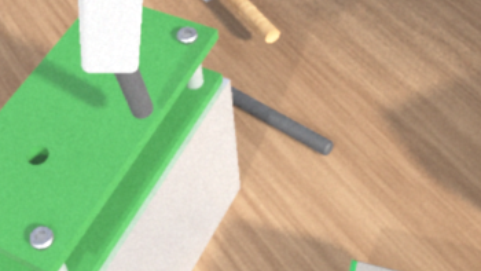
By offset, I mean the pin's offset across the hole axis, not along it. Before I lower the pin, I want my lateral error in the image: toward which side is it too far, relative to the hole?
The right.

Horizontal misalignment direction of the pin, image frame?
right

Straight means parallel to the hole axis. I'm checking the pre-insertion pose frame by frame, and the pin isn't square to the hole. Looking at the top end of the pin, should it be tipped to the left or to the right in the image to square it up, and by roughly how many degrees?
To the right, about 6°

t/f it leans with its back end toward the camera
true
